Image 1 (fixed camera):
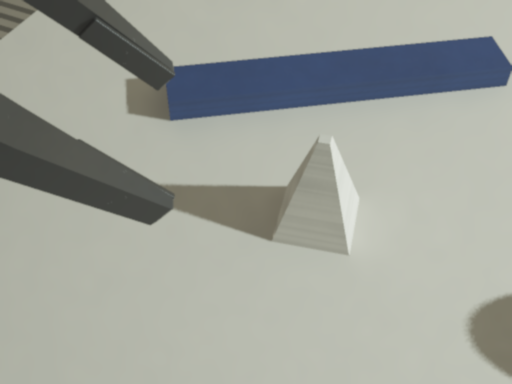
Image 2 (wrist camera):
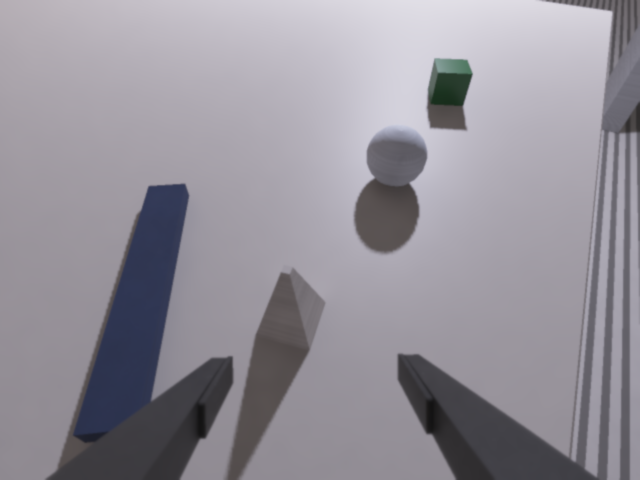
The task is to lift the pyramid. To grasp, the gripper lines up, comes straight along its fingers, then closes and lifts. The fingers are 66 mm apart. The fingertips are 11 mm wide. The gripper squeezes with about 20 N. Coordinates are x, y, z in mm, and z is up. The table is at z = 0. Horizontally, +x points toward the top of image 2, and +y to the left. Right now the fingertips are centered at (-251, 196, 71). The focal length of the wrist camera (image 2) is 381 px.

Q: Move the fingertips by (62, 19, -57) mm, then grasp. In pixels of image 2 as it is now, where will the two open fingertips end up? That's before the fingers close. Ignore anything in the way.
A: (233, 310) and (339, 309)

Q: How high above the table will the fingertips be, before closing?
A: 14 mm

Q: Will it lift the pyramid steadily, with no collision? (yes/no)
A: yes

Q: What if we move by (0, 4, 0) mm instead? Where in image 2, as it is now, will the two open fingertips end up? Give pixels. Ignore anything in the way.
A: (223, 369) and (387, 366)

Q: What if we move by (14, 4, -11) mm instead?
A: (232, 349) and (380, 347)

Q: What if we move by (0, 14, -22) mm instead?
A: (209, 390) and (357, 387)

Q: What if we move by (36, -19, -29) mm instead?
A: (288, 325) and (415, 323)

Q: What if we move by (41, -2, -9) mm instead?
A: (252, 295) and (386, 294)

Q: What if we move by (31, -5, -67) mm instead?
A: (269, 366) and (381, 364)

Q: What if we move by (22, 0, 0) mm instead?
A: (241, 320) and (390, 318)
